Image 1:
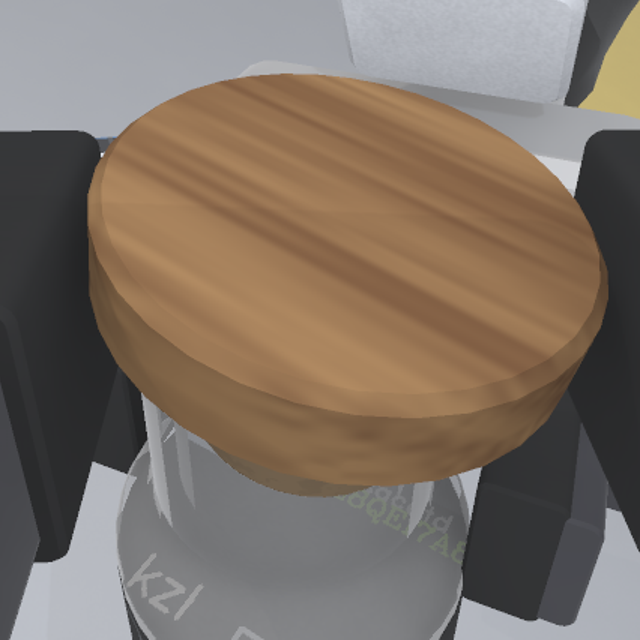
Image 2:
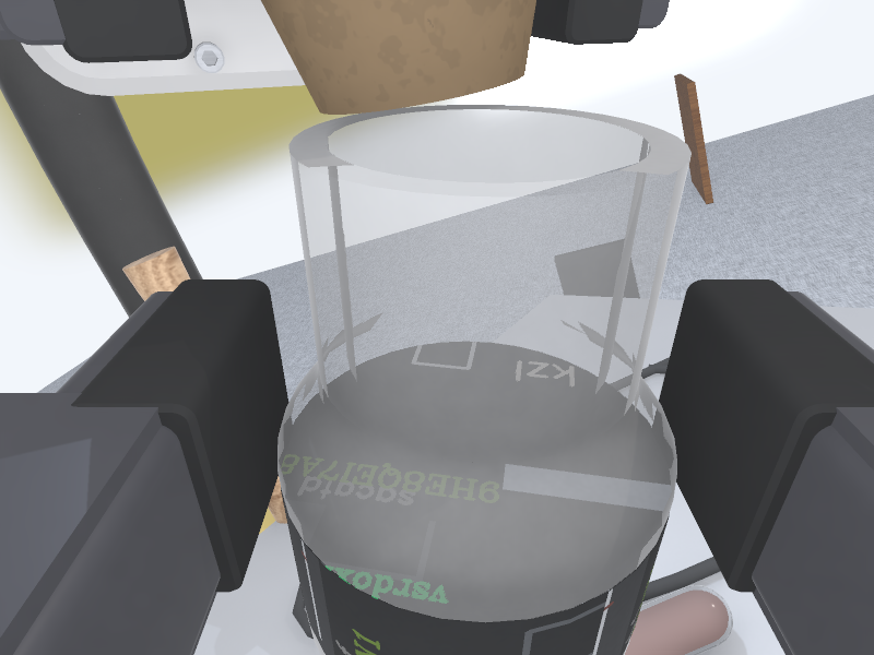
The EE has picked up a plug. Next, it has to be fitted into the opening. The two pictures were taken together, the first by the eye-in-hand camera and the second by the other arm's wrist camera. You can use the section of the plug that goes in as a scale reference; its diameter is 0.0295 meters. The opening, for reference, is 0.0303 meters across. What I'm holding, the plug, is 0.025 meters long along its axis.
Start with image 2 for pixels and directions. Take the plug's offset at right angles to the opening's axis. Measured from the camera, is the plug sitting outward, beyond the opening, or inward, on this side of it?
Outward
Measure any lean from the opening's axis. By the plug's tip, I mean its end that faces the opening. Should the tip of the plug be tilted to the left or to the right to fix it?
The tip should be tilted to the left.
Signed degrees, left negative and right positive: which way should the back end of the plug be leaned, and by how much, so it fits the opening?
+9°
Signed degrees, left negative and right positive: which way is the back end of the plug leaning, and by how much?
-9°
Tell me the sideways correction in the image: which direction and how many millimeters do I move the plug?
Right, 7 mm
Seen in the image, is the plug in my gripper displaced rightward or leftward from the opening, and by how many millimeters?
Leftward, 7 mm
